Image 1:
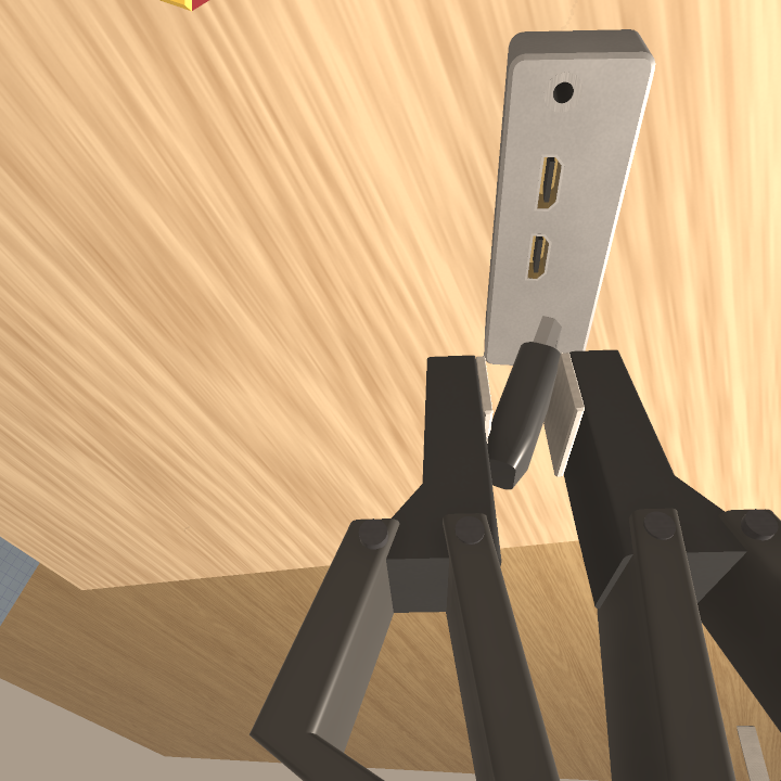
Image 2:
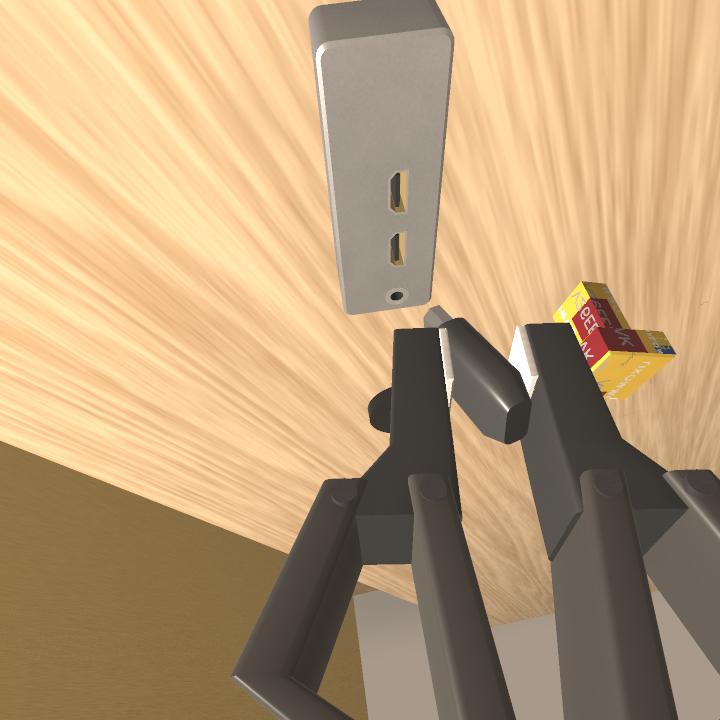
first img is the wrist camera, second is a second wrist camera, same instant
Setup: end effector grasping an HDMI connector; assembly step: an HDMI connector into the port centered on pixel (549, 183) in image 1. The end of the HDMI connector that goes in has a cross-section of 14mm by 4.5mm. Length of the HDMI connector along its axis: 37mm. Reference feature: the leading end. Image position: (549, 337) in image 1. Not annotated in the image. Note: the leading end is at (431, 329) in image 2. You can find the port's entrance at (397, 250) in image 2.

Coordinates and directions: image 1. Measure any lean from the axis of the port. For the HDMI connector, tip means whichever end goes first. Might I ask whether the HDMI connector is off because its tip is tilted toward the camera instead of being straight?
Yes
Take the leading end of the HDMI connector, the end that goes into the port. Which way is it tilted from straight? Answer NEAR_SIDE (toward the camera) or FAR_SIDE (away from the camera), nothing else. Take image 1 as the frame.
NEAR_SIDE
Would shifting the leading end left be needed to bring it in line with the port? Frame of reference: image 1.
no
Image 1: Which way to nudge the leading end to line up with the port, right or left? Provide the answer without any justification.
right
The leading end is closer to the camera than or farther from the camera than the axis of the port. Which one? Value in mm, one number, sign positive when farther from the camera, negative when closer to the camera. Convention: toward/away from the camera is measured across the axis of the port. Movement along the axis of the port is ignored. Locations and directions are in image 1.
+14.6
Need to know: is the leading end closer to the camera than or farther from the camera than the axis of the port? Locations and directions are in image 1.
farther
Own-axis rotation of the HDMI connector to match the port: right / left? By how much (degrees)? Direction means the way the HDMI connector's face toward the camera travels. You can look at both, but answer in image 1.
0°
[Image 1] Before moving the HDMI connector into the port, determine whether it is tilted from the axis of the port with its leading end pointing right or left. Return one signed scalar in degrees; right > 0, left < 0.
+19
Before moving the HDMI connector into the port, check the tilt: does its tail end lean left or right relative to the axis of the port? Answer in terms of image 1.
left
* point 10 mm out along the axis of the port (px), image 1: (551, 201)
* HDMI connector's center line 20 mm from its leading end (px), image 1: (524, 407)
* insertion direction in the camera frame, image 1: [0.14, -0.70, 0.70]
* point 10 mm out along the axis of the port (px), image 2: (403, 271)
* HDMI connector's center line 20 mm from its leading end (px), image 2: (473, 375)
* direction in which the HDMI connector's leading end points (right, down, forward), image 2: [-0.39, -0.58, 0.71]
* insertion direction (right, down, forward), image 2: [-0.14, -0.81, 0.57]
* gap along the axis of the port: 46.2 mm
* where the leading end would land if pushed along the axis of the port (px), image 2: (398, 213)
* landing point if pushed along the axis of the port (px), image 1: (540, 234)
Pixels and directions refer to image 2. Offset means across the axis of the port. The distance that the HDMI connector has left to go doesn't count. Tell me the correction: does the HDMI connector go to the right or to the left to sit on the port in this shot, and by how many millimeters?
To the left, 3.4 millimeters
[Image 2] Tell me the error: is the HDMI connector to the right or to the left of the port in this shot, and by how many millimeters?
To the right, 3.4 millimeters
